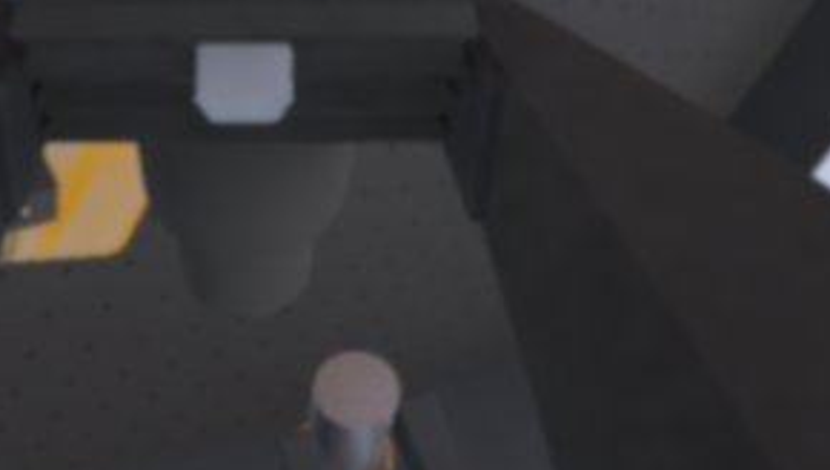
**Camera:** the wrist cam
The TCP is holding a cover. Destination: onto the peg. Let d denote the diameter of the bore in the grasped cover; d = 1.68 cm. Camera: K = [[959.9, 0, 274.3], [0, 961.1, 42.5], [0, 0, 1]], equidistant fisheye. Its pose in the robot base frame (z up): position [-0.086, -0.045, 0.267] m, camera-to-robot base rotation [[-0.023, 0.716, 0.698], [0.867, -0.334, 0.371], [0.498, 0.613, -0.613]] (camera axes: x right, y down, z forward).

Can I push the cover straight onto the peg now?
No. Swing the cover's tail end 3° to the far side, pivoting on its leading end. Shift the cover 20.6 mm right and 4.3 mm to the near side. Then guide it straight on.
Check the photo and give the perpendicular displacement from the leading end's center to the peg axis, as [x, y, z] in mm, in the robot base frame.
[0.0, 14.2, 15.5]
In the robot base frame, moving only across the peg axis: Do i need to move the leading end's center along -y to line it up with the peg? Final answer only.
No
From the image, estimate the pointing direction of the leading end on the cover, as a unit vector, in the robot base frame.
[1.00, 0.03, -0.04]
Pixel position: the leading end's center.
(245, 260)
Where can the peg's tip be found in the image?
(356, 389)
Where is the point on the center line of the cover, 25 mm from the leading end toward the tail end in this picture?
(245, 167)
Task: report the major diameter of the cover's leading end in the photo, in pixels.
130 px
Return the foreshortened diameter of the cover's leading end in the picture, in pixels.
111 px
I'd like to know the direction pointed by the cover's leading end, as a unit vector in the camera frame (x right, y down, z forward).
[-0.02, 0.68, 0.73]
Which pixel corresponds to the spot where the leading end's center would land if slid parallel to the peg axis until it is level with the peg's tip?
(246, 358)
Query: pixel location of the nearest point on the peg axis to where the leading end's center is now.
(376, 296)
